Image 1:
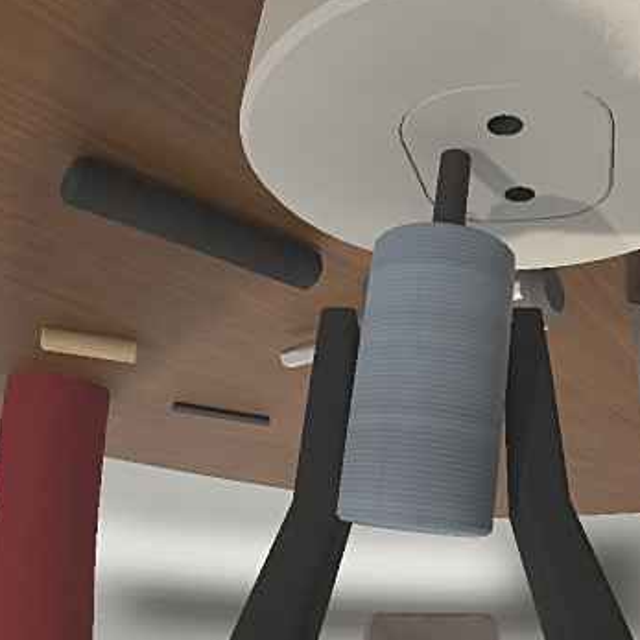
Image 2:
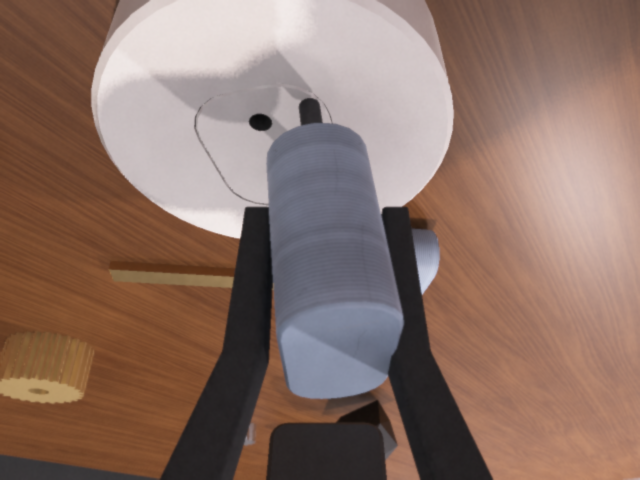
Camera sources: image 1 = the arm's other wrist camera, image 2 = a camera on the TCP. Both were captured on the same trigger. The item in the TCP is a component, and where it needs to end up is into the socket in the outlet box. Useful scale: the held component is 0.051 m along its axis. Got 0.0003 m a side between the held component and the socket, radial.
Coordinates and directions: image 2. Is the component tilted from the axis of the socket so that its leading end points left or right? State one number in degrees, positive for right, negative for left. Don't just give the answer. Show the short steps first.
Leading end at x=310, y=139
50 mm back along its center line: x=338, y=355
If it were straight, that would be at x=312, y=359
The difference has a component of 26.0 px right
At about 6.1 px/mm, that's 26.0 / 6.1 = 4.3 mm
Its back end leans asin(4.3 / 50) = 5° that way, so its leading end points left
Answer: -5
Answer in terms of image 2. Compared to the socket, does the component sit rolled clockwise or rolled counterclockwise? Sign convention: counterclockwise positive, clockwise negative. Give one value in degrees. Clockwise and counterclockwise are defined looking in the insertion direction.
-13
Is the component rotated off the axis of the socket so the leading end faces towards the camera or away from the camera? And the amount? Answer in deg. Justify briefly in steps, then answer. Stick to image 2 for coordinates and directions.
Leading end at x=310, y=139
50 mm back along its center line: x=338, y=355
If it were straight, that would be at x=312, y=359
The difference has a component of 2.7 px towards the camera
At about 2.26 px/mm, that's 2.7 / 2.26 = 1.2 mm
Its back end leans asin(1.2 / 50) = 1° that way, so its leading end points away from the camera
Answer: 1 degree away
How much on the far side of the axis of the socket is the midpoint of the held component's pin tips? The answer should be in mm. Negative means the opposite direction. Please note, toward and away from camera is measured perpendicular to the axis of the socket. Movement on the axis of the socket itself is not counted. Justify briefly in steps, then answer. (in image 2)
Image 2: leading end at x=310, y=139, socket at x=274, y=153
Image 1: leading end at x=454, y=188, socket at x=513, y=162
Let g be the gap along the axis, d the offset away from image 2's camera, and s the offset to the right in image 2
s ≈ 8.0 mm
In image 2 it looks -3.4 mm out along the axis: 0.72 g + 0.69 d - 0.03 s = -3.4
In image 1 it looks 3.6 mm out along the axis: 0.84 g - 0.53 d - 0.11 s = 3.6
Solving: g = 1.5 mm, d = -6.1 mm
Answer: -6.1
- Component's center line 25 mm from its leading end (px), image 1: x=436, y=343
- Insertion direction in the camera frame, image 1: [0.02, -0.96, 0.27]
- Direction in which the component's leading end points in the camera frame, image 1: [0.11, -0.96, 0.25]
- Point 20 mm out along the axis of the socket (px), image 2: x=270, y=224
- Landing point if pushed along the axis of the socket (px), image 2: x=310, y=134
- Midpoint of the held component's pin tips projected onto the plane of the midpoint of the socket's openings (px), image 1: x=454, y=180
